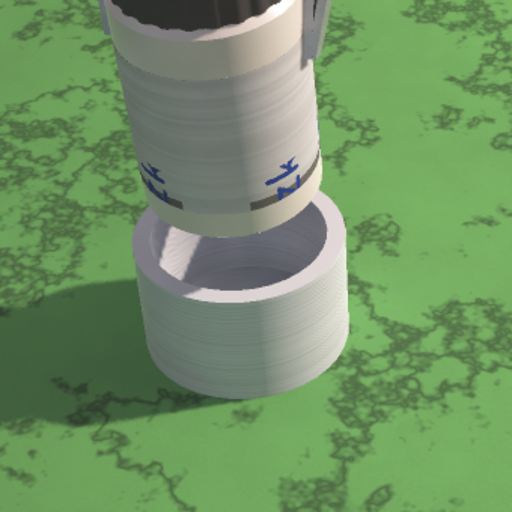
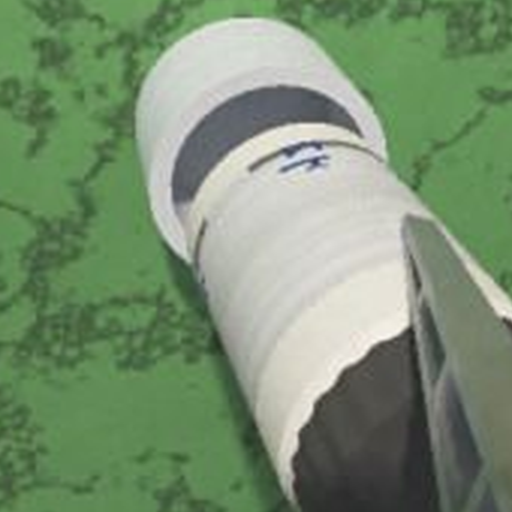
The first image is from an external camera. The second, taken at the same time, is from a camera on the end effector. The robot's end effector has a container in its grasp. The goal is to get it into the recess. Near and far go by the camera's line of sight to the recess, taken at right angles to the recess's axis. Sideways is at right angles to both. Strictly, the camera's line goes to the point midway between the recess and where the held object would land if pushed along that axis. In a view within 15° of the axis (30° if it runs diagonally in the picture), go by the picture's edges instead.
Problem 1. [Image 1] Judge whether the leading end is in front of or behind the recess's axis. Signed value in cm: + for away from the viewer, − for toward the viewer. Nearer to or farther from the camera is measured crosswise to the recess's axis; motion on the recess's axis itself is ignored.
0.05
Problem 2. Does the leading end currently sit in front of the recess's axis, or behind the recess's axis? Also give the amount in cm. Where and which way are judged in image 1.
0.05 cm behind
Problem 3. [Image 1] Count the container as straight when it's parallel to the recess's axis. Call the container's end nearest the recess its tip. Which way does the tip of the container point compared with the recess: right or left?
Right
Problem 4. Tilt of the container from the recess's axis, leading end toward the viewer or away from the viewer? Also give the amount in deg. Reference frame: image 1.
5° away
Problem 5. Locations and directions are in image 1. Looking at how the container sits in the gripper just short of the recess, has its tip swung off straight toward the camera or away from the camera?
Its tip has swung 5° away from the camera.
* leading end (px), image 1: [233, 181]
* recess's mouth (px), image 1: [238, 233]
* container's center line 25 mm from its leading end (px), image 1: [223, 112]
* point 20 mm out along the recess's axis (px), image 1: [233, 179]
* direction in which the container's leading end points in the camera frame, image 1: [0.05, 0.67, 0.74]
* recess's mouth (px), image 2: [272, 178]
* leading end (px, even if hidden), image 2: [289, 216]
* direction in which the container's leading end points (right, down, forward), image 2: [-0.35, -0.40, 0.85]
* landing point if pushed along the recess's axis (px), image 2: [270, 179]
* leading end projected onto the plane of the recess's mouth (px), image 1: [238, 232]
